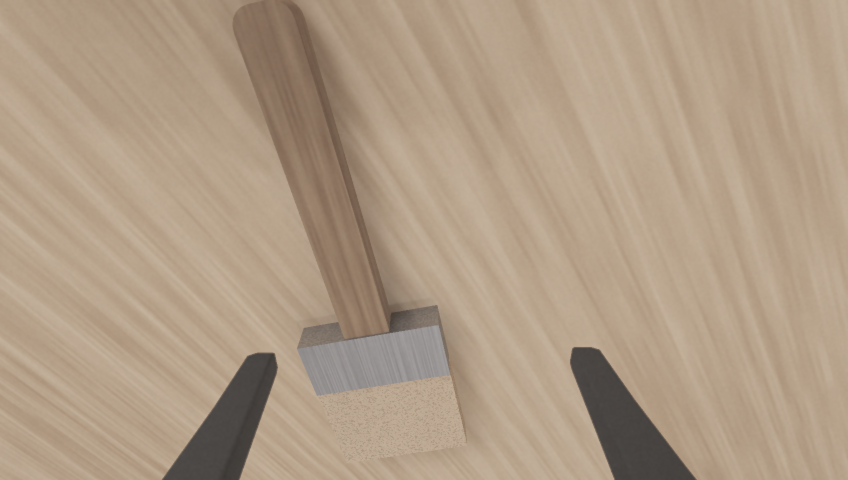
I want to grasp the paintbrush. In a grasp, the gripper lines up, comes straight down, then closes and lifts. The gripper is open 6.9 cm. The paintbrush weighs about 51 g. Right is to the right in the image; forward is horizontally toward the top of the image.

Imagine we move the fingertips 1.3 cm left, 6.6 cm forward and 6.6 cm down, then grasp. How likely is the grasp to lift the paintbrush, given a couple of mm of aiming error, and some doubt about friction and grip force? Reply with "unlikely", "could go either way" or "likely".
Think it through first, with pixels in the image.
Open fingertips: (257, 29) and (496, 25)
Their height above the table: 0.7 cm
Way in: a finger hits the paintbrush at (254, 39).
Answer: unlikely
